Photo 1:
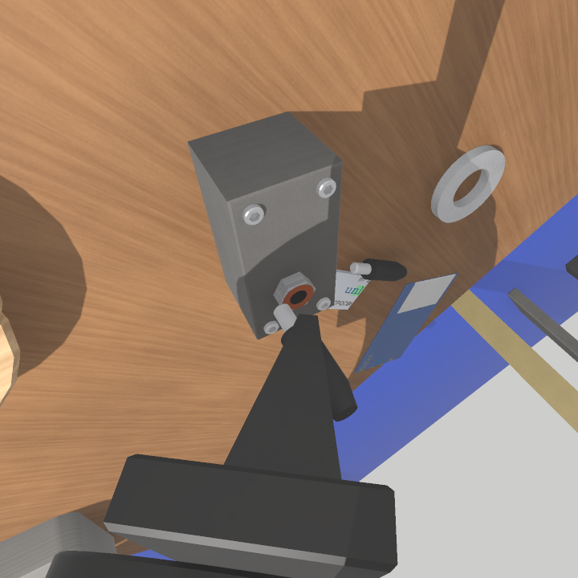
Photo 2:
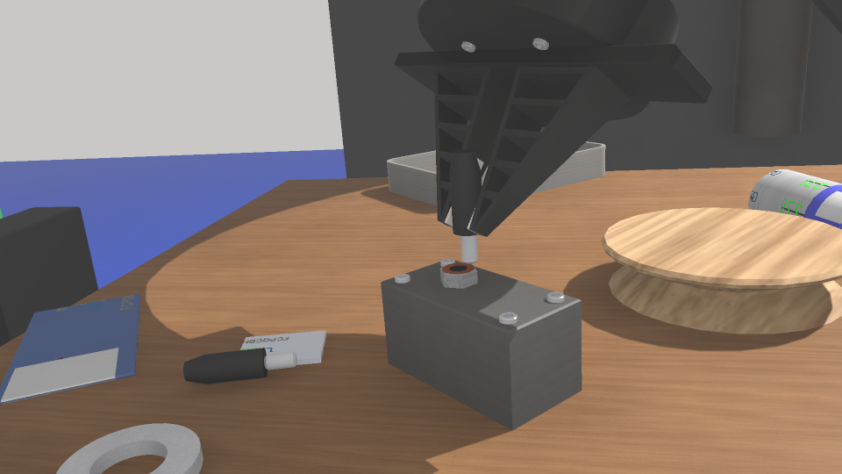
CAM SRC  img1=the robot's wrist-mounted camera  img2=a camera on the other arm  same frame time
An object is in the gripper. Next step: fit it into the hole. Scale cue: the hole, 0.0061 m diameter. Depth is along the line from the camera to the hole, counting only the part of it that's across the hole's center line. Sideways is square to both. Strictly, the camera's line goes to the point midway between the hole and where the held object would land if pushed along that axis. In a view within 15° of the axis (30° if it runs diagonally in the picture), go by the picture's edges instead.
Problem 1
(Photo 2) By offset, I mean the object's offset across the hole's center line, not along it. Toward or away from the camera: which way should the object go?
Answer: Toward the camera
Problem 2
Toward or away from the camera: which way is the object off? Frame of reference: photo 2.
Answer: Away from the camera
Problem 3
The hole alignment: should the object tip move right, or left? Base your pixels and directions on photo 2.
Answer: left
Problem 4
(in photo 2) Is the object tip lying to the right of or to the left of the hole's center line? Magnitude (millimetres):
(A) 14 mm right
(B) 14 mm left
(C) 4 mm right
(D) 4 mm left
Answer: C
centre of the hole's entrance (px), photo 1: (298, 297)
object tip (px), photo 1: (280, 308)
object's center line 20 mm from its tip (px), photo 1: (311, 357)
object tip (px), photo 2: (469, 262)
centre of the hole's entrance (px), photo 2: (458, 268)
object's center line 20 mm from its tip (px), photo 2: (466, 205)
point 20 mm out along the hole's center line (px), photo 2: (454, 211)
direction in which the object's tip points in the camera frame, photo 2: [0.07, 0.95, 0.29]
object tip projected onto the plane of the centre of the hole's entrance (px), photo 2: (469, 262)
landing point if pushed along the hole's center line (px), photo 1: (280, 307)
